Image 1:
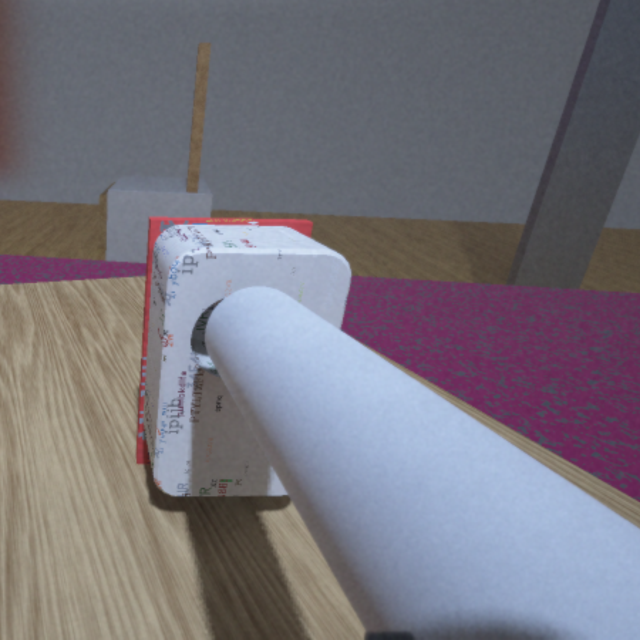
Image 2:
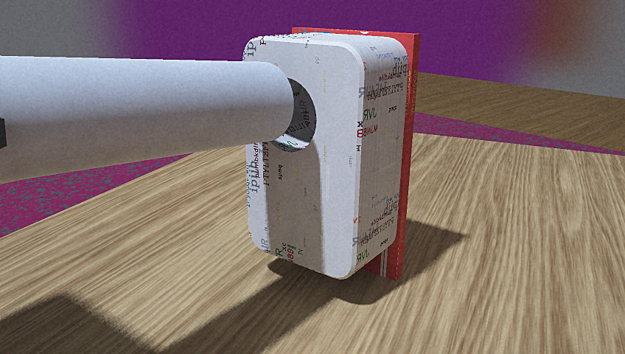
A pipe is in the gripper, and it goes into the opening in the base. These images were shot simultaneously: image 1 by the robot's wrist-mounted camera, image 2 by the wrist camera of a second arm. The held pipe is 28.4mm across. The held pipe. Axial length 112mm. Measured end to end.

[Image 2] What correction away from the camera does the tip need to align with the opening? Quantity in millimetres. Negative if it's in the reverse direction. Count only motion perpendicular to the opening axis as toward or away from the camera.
2.6
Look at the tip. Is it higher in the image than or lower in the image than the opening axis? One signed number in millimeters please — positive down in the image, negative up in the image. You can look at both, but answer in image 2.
-6.7
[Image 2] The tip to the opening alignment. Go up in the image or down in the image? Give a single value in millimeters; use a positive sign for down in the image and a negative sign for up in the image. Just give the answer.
6.7
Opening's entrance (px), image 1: (236, 338)
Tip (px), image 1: (254, 335)
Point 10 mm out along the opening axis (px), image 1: (246, 352)
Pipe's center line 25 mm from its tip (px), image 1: (287, 370)
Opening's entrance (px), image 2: (285, 115)
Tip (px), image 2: (263, 102)
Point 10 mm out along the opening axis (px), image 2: (268, 119)
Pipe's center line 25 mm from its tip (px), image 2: (210, 105)
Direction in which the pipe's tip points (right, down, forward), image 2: [0.61, -0.16, 0.78]
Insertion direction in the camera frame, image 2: [0.58, -0.26, 0.77]
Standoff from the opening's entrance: 13.1 mm
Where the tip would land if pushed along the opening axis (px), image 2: (286, 96)
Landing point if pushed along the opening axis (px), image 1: (240, 317)
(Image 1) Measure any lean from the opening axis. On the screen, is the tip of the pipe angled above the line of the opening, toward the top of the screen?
No
